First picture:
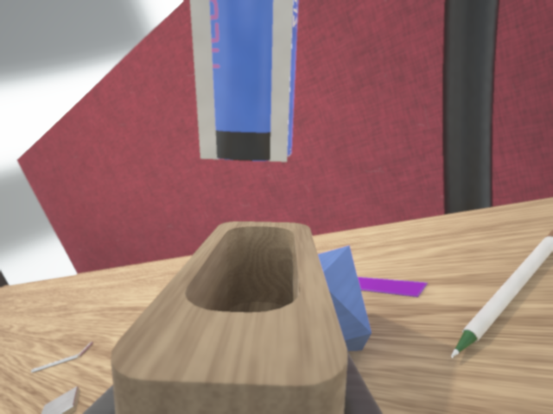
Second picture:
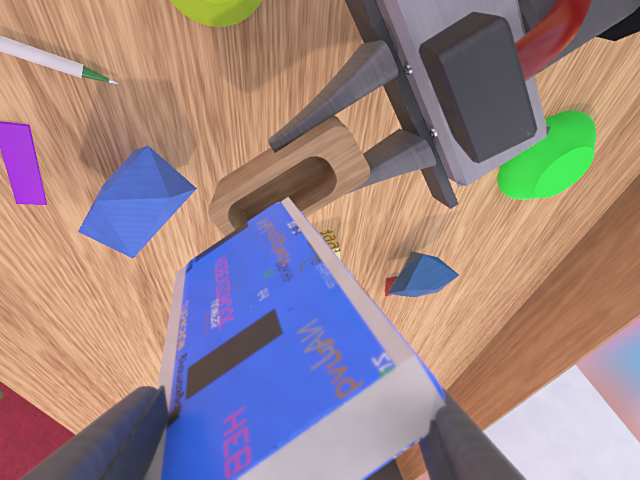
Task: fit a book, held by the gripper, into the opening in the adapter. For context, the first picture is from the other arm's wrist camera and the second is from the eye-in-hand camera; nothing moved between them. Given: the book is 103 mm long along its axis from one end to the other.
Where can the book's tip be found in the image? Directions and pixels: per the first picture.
(257, 138)

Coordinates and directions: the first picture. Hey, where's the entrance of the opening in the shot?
(253, 254)

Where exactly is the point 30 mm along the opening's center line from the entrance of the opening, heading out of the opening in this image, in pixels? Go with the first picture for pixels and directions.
(254, 134)

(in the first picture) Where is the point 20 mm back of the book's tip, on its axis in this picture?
(257, 66)

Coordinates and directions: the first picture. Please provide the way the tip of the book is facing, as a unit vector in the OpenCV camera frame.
[-0.03, 0.93, 0.38]

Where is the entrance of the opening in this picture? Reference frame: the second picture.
(282, 198)

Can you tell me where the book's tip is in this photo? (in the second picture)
(247, 250)

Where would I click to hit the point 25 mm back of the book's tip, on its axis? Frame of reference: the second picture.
(253, 276)

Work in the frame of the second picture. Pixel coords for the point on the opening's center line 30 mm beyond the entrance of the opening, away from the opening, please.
(284, 225)

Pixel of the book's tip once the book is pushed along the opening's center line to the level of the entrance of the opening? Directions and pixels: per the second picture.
(250, 220)

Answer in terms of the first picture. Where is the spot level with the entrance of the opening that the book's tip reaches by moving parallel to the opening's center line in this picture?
(256, 233)

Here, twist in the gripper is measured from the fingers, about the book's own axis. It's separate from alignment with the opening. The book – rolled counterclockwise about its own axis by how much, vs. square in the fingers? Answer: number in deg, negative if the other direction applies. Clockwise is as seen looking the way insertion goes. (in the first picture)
30

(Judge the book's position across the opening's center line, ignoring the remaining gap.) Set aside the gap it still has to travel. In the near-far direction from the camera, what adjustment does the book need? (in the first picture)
Move it nearer the camera.

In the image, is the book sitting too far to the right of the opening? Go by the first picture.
Yes

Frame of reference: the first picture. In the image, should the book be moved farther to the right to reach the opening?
No

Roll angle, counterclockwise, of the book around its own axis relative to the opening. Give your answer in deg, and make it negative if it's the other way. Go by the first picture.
-1

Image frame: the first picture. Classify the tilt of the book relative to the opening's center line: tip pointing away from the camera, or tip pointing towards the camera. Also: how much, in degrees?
11° away
